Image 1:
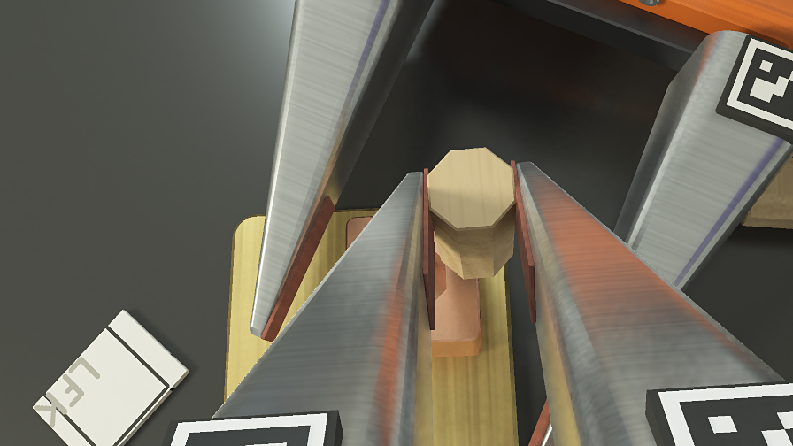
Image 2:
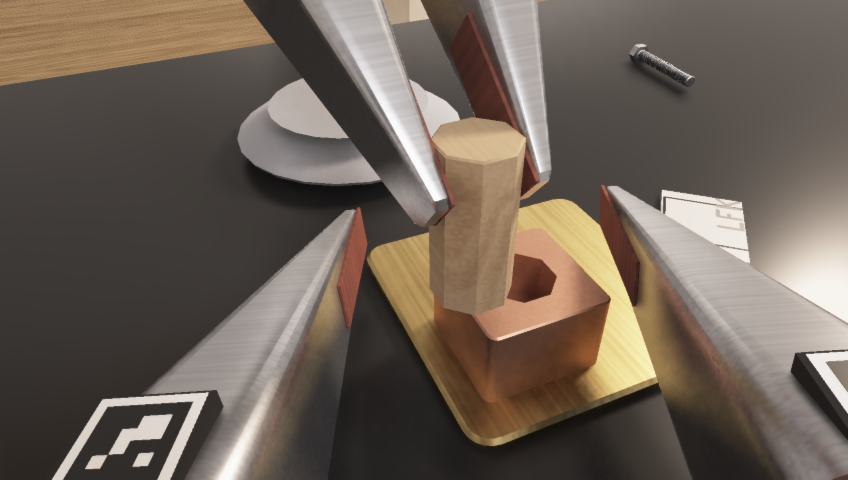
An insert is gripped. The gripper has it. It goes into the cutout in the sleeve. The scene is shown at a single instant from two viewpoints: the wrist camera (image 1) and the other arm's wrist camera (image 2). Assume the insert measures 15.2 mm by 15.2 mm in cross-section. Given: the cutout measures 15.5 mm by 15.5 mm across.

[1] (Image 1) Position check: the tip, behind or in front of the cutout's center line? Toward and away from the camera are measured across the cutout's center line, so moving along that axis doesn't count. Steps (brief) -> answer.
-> Image 1: tip at (475, 244), cutout at (410, 276)
Image 2: tip at (470, 287), cutout at (519, 276)
Let g be the gap along the axis, d the offset away from image 1's camera, and s the offset to the right in image 1
s ≈ 15.3 mm
In image 1 it looks 1.5 mm out along the axis: 0.27 g + 0.95 d - 0.15 s = 1.5
In image 2 it looks -3.4 mm out along the axis: 0.76 g - 0.46 d - 0.45 s = -3.4
Solving: g = 6.0 mm, d = 2.3 mm
Answer: behind

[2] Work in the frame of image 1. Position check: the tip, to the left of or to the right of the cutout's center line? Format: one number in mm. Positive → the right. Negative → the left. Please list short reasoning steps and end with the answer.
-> Tip at (475, 244), cutout at (410, 276)
Gap along the axis ≈ 6.0 mm
Pushed straight in, it lands at (476, 252)
Its miss has a component of 69.3 px to the right
Scale that way ≈ 4.53 px/mm
Offset = 69.3 / 4.53 = 15.3 mm
Answer: 15.3

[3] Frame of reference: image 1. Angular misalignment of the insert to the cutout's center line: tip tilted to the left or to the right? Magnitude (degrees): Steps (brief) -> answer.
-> Tip at (475, 244)
30 mm back along its center line: (471, 195)
If it were straight, that would be at (471, 195)
The difference has a component of 0.0 px to the right
At about 5.58 px/mm, that's 0.0 / 5.58 = 0.0 mm
Its top leans asin(0.0 / 30) = 0° that way
Answer: 0°
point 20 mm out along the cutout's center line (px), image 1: (400, 250)
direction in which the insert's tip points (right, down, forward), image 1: [0.11, 0.32, 0.94]
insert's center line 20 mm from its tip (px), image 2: (474, 205)
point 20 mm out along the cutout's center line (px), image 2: (527, 201)
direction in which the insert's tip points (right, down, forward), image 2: [0.01, 0.80, 0.60]
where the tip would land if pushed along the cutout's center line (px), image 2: (469, 309)
